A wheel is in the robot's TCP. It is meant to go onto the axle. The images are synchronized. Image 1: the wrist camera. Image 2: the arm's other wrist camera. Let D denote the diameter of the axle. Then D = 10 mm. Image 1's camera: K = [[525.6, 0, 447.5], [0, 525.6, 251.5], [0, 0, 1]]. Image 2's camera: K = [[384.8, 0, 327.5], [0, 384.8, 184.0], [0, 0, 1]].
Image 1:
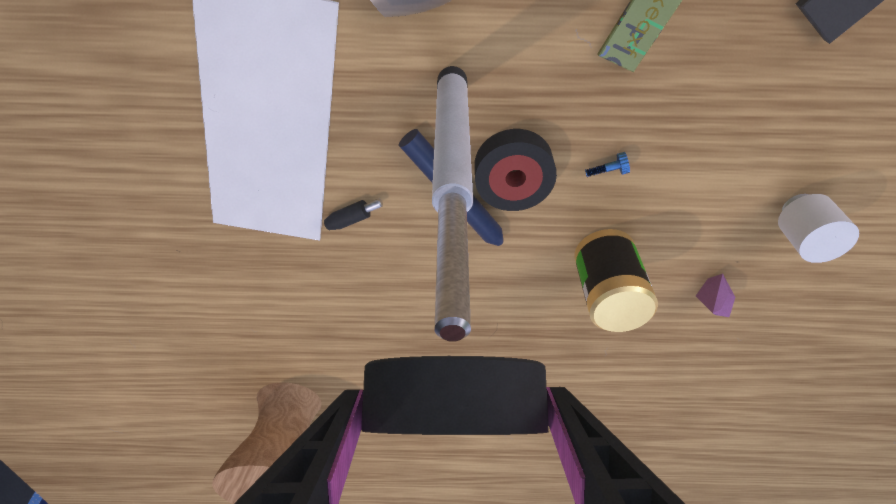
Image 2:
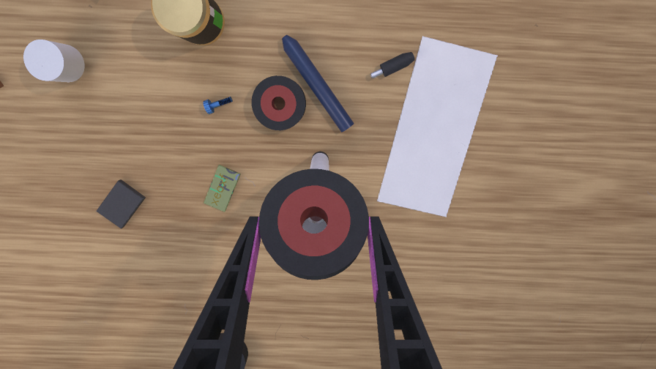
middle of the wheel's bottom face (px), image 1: [454, 364]
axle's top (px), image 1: [452, 333]
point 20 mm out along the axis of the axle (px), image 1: [452, 397]
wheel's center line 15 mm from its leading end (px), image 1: [454, 428]
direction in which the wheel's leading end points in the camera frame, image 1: [0.00, -0.96, 0.29]
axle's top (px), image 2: [316, 214]
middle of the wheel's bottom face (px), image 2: [314, 228]
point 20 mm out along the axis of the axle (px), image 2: [315, 228]
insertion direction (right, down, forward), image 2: [-0.01, -0.22, 0.98]
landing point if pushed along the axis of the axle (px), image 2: [315, 220]
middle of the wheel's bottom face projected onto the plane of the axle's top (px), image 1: [454, 326]
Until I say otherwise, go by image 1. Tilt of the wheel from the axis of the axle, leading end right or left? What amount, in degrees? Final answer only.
0 degrees
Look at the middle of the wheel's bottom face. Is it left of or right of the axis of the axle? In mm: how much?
right, 1 mm
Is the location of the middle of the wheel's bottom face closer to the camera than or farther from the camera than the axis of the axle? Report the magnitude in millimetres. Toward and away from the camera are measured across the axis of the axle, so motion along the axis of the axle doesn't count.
closer, 3 mm
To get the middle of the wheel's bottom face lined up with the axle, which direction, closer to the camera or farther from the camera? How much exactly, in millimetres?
farther, 3 mm
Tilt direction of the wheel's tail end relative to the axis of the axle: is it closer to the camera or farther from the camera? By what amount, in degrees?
farther, 32 degrees
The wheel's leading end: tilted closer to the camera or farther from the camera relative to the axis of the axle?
closer
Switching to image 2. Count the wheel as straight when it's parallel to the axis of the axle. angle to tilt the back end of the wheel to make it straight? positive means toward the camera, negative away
-32°
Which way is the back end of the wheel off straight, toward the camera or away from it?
Toward the camera, by 32°.
